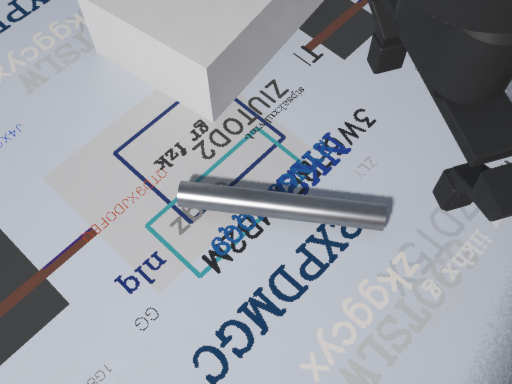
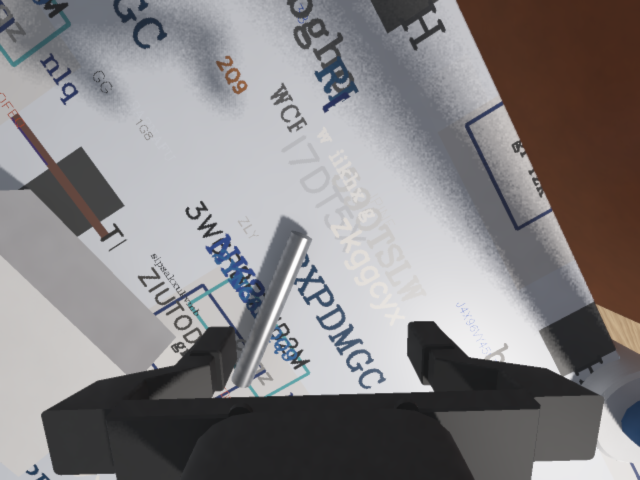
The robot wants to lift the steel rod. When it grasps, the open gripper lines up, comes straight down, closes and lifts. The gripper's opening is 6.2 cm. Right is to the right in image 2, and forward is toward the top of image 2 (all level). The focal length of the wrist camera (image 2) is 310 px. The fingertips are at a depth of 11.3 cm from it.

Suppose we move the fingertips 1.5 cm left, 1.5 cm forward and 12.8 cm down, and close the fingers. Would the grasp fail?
Yes.

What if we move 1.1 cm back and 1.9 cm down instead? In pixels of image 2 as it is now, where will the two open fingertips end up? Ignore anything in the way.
(247, 343) and (391, 339)

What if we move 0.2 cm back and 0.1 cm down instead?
(238, 347) and (407, 342)

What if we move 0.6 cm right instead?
(253, 343) and (423, 339)

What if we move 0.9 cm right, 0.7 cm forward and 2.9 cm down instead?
(272, 296) and (409, 292)

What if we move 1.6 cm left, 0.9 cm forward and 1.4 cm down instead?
(203, 305) and (357, 301)

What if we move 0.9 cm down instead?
(242, 331) and (400, 327)

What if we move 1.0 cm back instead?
(237, 368) and (405, 364)
